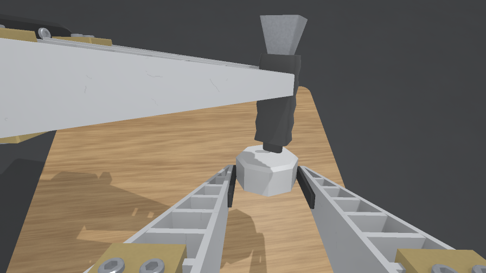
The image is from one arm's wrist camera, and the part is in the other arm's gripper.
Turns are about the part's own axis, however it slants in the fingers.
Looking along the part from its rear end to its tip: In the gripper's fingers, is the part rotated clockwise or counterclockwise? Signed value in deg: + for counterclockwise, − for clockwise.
-26
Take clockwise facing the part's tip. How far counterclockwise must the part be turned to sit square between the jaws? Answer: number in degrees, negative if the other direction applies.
-26
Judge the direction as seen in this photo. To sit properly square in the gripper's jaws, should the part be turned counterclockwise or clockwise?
Counterclockwise
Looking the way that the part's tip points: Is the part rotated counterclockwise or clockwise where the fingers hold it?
Clockwise
